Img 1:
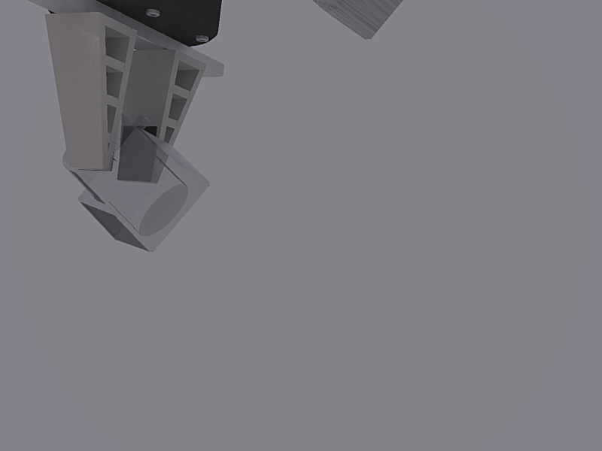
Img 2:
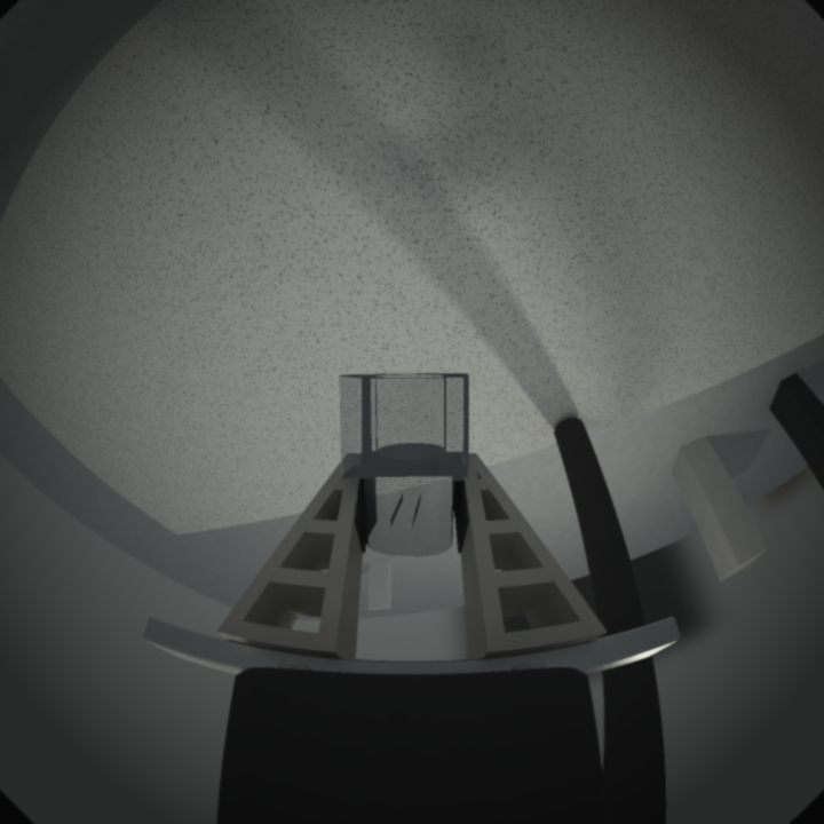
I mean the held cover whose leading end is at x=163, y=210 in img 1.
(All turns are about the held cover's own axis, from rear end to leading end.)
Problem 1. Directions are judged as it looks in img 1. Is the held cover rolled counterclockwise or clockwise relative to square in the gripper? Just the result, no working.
Clockwise
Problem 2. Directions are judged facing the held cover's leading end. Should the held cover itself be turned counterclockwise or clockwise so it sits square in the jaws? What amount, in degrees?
Counterclockwise, 6.3°
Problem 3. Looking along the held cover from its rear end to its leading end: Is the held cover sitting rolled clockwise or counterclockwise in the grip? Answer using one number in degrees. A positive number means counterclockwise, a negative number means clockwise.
6.3
